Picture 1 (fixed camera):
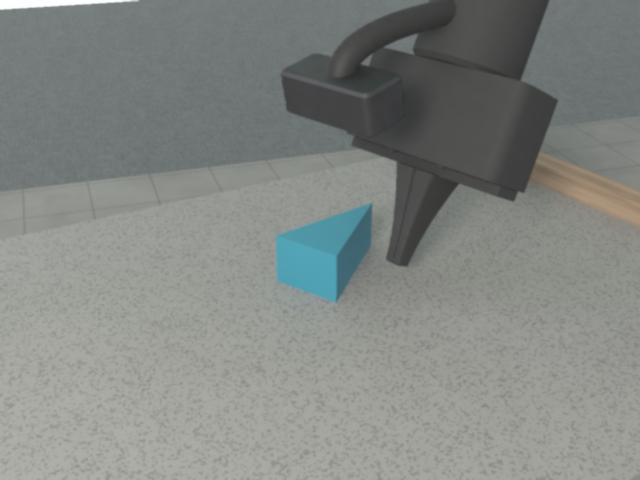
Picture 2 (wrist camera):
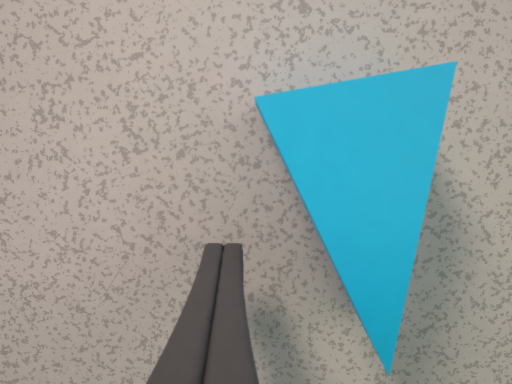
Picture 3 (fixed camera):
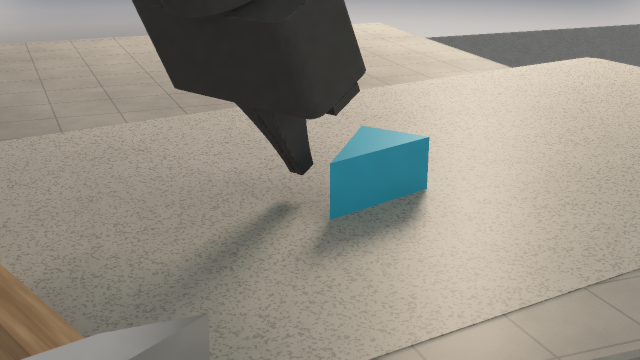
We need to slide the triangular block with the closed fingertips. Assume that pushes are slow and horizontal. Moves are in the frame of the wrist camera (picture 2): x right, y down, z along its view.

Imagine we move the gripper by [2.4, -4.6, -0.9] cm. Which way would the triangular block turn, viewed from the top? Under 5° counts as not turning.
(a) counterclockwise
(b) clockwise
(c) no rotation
b

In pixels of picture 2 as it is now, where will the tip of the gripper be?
[316, 76]

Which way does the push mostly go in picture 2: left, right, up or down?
up
